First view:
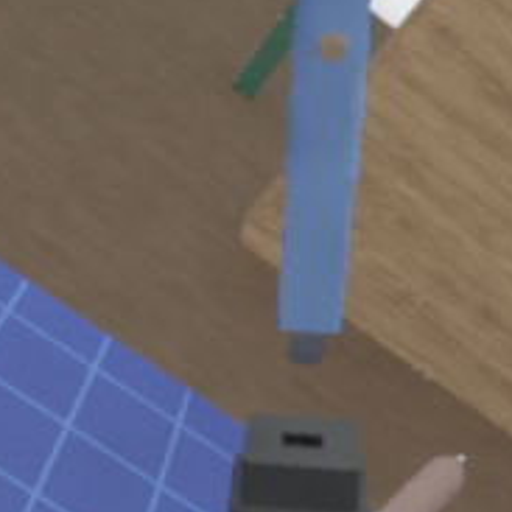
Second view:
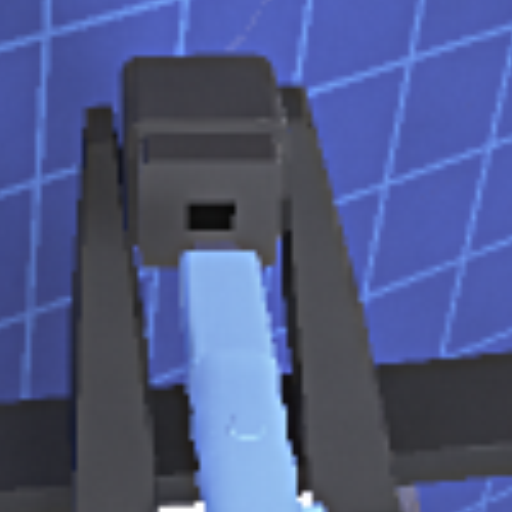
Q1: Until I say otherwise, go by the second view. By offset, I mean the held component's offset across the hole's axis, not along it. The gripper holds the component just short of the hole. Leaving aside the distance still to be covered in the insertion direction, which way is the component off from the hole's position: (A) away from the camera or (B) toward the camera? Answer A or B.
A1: B

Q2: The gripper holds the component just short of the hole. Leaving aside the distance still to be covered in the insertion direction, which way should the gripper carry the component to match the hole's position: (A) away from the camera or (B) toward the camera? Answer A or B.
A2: A

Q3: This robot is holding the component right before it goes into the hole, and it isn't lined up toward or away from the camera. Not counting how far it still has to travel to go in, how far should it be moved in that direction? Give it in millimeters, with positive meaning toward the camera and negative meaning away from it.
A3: -1.8 mm
